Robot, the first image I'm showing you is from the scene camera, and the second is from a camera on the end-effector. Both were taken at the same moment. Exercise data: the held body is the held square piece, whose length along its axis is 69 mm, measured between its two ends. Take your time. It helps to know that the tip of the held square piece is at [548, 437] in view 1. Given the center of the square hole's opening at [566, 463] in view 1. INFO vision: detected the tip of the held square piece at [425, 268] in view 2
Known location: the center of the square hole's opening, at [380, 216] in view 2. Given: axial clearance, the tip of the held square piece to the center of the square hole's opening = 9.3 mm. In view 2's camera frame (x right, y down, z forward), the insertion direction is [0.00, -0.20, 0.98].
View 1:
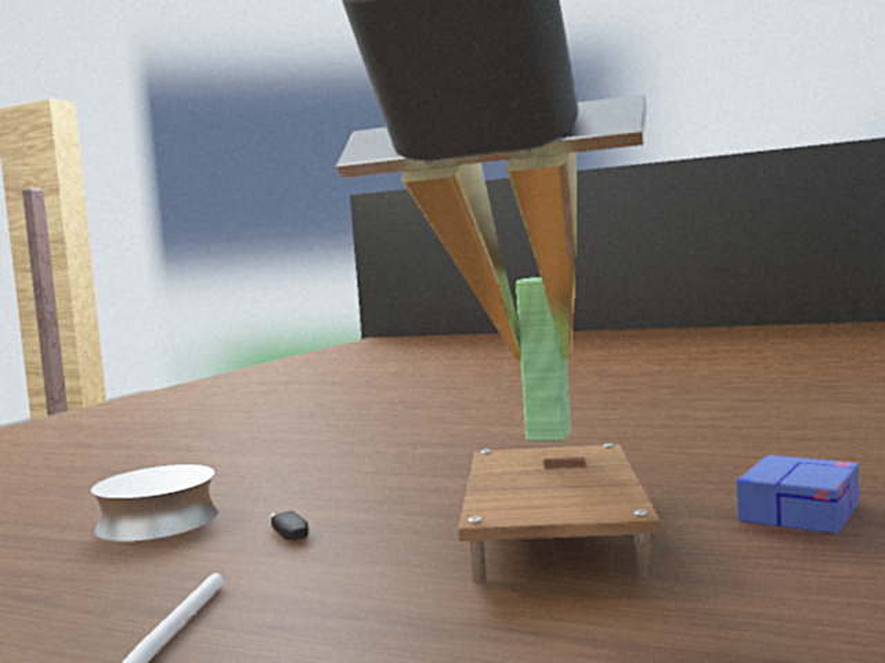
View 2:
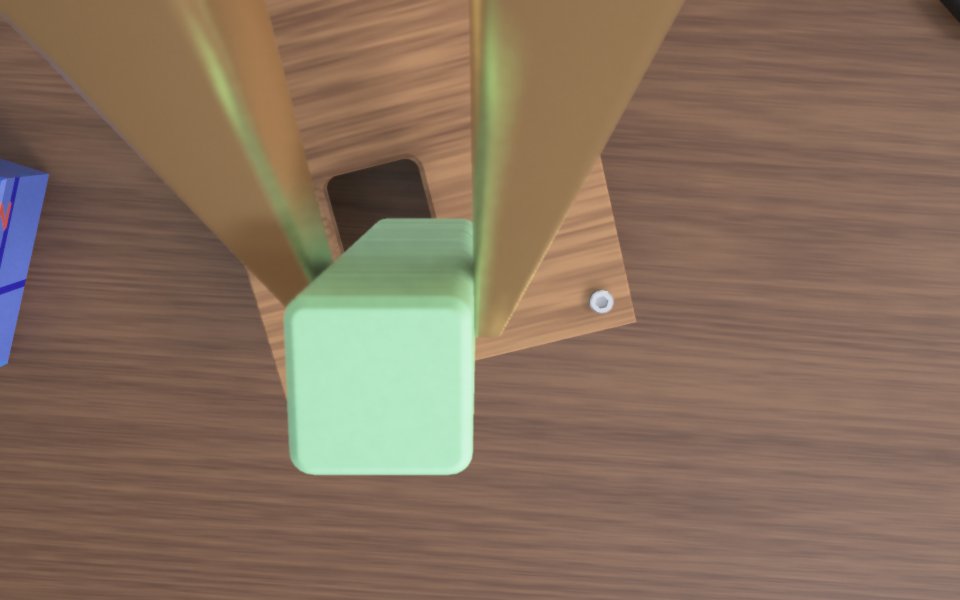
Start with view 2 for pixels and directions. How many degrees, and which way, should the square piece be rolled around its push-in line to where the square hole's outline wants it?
13.9° counterclockwise.
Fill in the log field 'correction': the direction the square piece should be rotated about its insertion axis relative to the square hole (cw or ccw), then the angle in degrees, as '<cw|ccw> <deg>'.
ccw 13.9
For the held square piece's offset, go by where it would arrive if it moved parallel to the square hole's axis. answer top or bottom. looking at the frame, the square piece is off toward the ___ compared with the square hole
bottom
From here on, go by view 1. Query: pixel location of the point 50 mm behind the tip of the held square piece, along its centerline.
[541, 323]
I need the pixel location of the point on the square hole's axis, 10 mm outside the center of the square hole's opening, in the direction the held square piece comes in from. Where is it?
[564, 440]
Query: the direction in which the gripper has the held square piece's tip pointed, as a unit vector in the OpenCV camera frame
[0.07, 0.99, 0.09]
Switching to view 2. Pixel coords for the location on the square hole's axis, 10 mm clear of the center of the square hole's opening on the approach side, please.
[373, 222]
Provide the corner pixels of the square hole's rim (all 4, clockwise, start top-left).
[319, 180], [415, 155], [439, 251], [346, 274]
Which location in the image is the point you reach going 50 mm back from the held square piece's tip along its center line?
[398, 338]
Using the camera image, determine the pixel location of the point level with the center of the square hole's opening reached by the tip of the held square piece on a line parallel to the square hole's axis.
[428, 260]
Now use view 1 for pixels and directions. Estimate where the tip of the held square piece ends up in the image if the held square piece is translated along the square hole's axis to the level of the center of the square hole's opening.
[550, 458]
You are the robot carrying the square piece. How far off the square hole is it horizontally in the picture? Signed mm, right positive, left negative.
-6.7 mm
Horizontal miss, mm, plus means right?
-6.7 mm
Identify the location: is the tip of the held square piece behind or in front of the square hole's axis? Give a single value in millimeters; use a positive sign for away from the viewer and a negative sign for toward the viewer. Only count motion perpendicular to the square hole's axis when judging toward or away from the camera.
9.5
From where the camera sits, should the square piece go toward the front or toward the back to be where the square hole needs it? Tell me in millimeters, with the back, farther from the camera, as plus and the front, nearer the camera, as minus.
-9.5 mm
